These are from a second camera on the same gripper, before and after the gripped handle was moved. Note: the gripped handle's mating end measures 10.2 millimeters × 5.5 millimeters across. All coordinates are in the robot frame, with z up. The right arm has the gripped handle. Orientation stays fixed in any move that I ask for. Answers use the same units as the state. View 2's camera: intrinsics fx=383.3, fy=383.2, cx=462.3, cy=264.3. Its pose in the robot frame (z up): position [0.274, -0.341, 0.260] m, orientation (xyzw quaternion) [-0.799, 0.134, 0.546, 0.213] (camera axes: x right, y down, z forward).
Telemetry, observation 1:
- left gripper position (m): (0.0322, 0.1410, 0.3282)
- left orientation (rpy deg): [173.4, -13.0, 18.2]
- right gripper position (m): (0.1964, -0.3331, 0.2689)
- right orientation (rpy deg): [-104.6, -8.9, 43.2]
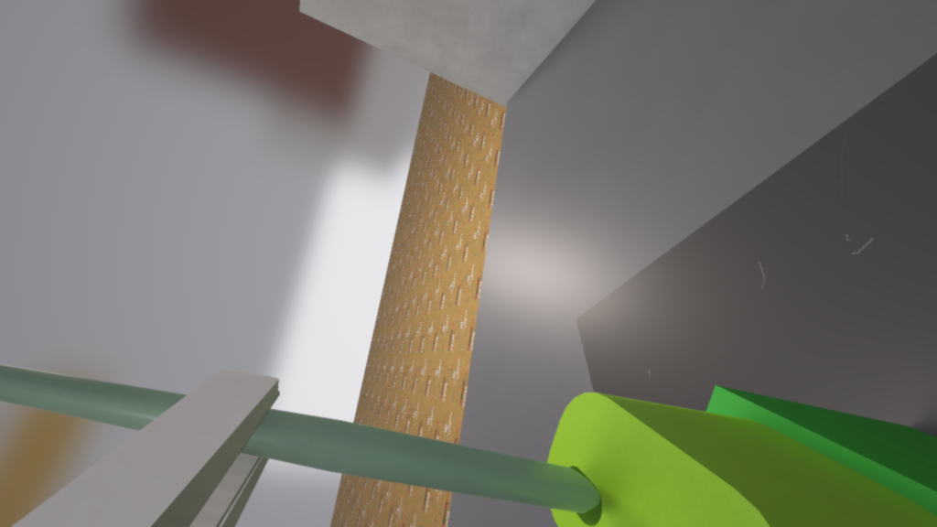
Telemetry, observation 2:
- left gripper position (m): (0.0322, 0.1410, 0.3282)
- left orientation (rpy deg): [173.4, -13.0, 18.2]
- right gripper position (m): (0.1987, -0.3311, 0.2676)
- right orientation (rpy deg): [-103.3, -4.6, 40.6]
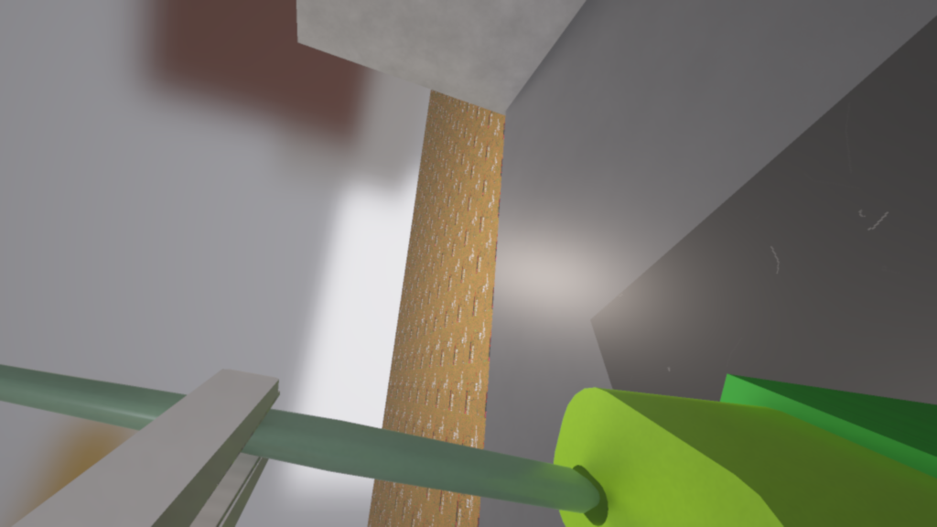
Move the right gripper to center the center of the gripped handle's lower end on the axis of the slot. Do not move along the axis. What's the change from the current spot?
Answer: (-0.0015, -0.0004, 0.0000)

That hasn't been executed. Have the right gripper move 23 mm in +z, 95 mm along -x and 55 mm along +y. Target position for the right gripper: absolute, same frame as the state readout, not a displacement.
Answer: (0.1037, -0.2761, 0.2906)

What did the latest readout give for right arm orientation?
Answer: [-103.3, -4.6, 40.6]
